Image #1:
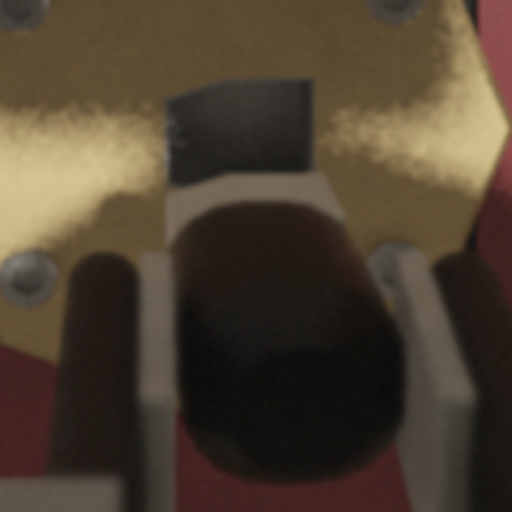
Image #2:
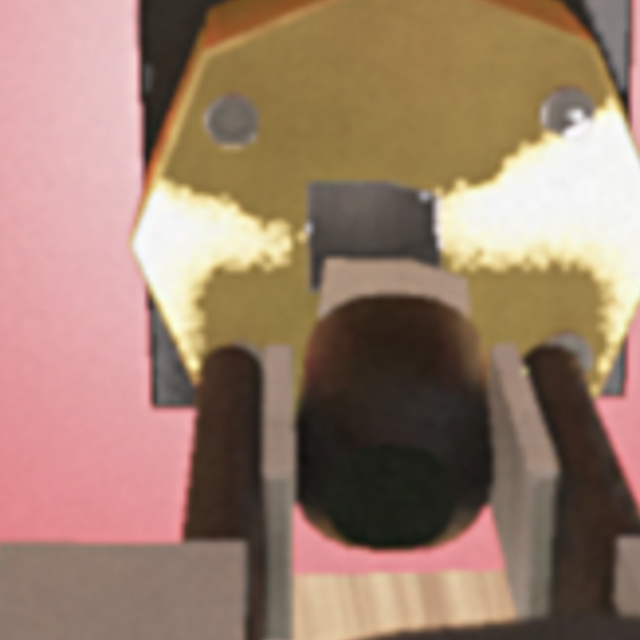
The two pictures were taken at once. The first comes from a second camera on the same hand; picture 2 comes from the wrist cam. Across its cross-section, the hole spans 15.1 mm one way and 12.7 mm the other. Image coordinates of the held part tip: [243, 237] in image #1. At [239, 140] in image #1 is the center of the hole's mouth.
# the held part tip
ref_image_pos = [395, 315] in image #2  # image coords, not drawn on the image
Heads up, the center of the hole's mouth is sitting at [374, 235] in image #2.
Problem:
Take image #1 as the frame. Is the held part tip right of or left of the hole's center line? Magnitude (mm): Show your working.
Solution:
Tip at [243, 237], hole at [239, 140]
Gap along the axis ≈ 32.0 mm
Pushed straight in, it lands at [232, 142]
Its miss has a component of 7.7 px left
Scale that way ≈ 9.53 px/mm
Offset = 7.7 / 9.53 = 0.8 mm
So: left, 0.8 mm

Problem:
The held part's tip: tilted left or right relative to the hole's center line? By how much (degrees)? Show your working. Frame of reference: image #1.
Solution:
Tip at [243, 237]
30 mm back along its center line: [280, 343]
If it were straight, that would be at [257, 355]
The difference has a component of 24.9 px right
At about 12.66 px/mm, that's 24.9 / 12.66 = 2.0 mm
Its back end leans asin(2.0 / 30) = 4° that way, so its tip points left
So: left, 4°

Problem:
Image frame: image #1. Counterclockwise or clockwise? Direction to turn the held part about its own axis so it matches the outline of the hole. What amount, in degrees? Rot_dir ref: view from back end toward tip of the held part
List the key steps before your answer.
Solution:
Across its tip, its midline runs from [165, 239] to [321, 236]
Matched to the hole, that would run from [165, 240] to [321, 234]
So it's rolled about 1° clockwise
So: counterclockwise, 1°

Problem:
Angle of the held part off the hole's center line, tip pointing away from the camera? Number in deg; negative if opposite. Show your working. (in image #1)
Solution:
If it were straight, the held part would be seen about 18° from end-on
It's seen about 17° from end-on
Its back end leans 18 - 17 = 1° closer to the camera, so its tip points farther from the camera
So: 1

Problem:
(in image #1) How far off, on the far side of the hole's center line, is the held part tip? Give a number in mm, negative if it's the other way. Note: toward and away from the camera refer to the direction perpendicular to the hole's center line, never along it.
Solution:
0.2
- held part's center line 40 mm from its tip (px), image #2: [391, 472]
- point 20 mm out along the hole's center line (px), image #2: [382, 284]
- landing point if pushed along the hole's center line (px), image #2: [381, 233]

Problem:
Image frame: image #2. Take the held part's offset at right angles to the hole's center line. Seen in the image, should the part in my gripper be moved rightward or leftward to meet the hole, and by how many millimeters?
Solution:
Leftward, 0.8 mm

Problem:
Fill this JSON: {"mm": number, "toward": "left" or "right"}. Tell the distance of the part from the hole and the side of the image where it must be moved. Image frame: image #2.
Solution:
{"mm": 0.8, "toward": "left"}
